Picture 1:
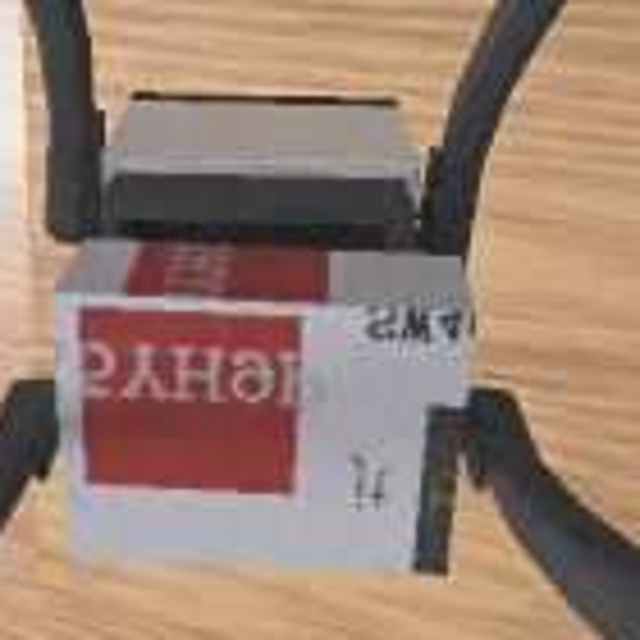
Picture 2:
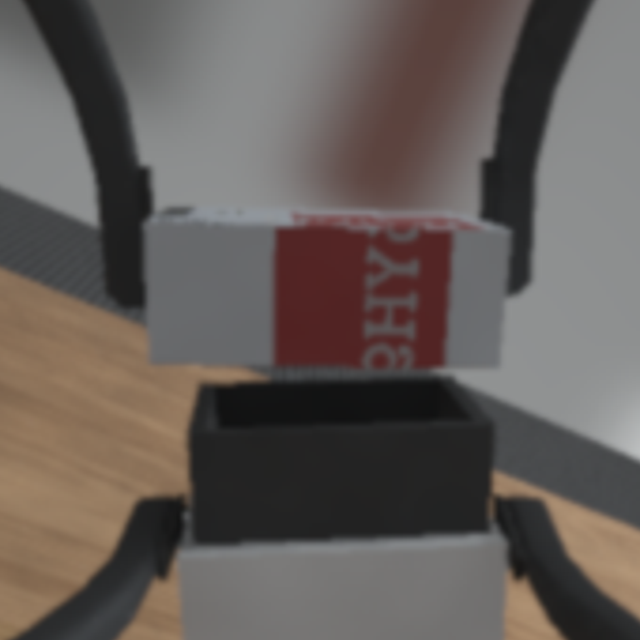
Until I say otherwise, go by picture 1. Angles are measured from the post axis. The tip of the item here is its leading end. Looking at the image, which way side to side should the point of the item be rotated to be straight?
Left
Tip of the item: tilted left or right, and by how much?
Right by 2°
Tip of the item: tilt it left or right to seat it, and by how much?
Left by 2°
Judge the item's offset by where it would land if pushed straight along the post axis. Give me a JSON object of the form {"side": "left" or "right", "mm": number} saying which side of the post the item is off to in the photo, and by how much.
{"side": "right", "mm": 1.8}
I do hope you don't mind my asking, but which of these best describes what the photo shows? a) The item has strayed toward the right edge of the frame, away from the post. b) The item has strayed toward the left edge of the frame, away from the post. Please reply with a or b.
a
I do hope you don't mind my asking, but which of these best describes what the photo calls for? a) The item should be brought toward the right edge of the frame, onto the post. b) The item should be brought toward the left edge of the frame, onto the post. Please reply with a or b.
b
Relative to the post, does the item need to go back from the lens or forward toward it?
Forward toward the lens, 4.8 mm.
